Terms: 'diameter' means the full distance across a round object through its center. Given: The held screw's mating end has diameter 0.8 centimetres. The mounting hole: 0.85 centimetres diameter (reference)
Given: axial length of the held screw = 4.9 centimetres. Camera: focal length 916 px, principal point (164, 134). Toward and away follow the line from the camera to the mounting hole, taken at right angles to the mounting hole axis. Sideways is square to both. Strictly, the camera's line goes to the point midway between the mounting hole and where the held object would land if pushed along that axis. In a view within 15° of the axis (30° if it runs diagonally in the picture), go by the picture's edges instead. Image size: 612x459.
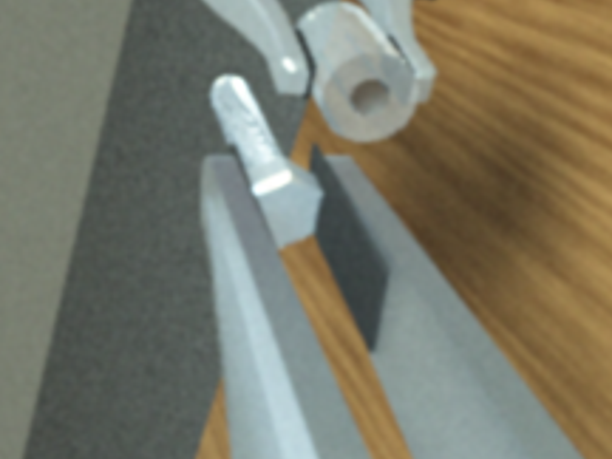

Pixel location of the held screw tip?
(229, 93)
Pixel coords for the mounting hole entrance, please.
(370, 97)
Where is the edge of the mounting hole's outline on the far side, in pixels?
(377, 114)
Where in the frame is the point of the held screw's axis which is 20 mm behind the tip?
(248, 135)
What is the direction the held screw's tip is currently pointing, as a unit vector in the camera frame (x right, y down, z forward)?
[-0.11, -0.43, 0.90]
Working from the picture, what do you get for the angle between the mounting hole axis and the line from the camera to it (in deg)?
28.3
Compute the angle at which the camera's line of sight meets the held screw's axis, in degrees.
25.3
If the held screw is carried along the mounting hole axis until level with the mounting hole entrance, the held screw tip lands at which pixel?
(229, 92)
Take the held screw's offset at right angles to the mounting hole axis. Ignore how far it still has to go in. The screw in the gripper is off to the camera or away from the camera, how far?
To the camera, 15.4 mm.
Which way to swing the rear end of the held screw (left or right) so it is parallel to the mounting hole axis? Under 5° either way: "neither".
neither
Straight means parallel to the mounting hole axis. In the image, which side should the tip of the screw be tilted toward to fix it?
Right
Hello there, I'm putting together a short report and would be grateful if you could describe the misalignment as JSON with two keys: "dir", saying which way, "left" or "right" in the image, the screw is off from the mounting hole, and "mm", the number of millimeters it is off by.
{"dir": "left", "mm": 25.1}
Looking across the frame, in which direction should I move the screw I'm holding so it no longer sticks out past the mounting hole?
To the right.
